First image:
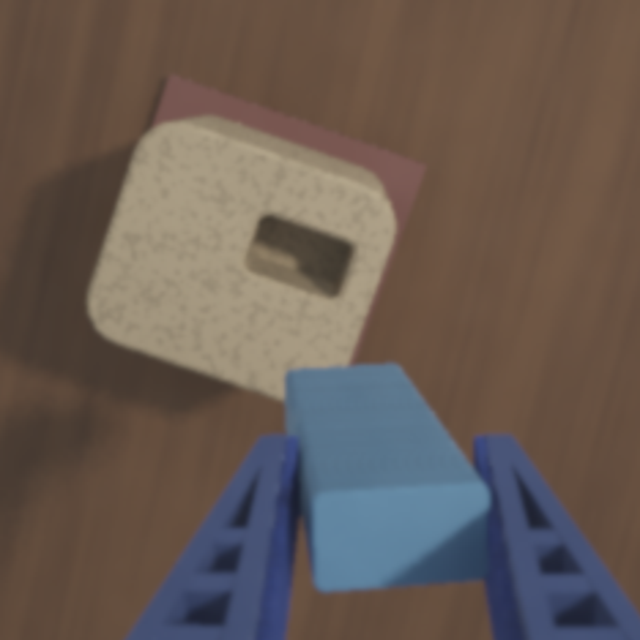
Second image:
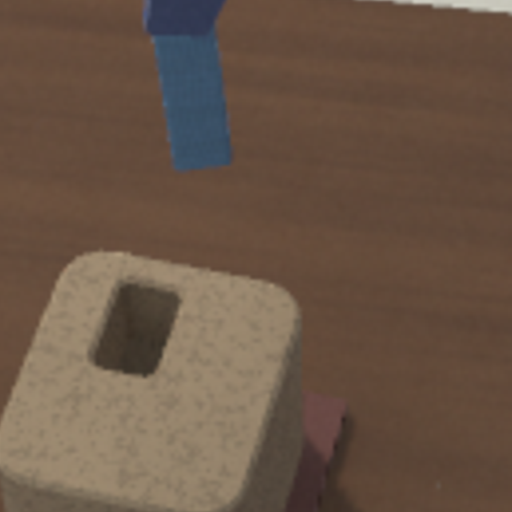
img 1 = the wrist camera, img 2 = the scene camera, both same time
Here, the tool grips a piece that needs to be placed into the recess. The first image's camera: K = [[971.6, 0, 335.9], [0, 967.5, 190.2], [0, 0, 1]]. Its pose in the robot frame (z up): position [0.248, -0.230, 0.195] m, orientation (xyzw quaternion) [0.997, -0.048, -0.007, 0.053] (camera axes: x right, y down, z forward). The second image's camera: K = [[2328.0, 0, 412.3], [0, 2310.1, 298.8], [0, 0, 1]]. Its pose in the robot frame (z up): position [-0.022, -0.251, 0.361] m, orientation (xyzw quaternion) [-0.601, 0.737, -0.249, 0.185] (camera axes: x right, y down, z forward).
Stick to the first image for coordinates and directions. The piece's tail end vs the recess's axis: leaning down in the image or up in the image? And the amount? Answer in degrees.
Up, 3.0 degrees
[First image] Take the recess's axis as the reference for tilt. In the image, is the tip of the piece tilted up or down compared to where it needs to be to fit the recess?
down
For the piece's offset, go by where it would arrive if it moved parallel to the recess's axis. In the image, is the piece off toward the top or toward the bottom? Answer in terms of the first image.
Bottom
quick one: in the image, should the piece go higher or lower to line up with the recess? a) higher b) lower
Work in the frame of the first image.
a
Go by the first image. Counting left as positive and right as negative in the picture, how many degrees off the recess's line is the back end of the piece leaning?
-6.4°
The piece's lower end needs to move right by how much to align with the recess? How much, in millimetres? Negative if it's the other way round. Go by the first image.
-9.0
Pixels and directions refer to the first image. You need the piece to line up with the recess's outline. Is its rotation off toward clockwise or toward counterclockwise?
It's off toward counterclockwise.
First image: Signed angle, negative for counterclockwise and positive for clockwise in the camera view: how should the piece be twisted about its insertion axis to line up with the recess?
20.7°
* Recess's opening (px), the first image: (298, 258)
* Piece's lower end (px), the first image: (343, 398)
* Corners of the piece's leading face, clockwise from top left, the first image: (284, 368), (400, 363), (401, 427), (285, 433)
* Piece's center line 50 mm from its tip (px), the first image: (396, 524)
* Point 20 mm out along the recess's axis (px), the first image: (293, 277)
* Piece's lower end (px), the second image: (200, 133)
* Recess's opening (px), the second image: (137, 326)
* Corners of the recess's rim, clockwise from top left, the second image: (121, 278), (184, 290), (153, 376), (89, 363)
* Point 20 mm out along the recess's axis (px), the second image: (129, 263)
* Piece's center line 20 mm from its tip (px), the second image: (187, 48)
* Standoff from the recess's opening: 44.3 mm
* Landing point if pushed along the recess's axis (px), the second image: (211, 282)
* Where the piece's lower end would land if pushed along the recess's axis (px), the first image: (343, 328)
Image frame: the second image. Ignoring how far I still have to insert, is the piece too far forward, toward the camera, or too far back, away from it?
It's too far back.
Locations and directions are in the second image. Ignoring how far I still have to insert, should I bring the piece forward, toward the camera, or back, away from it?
I should bring it forward.
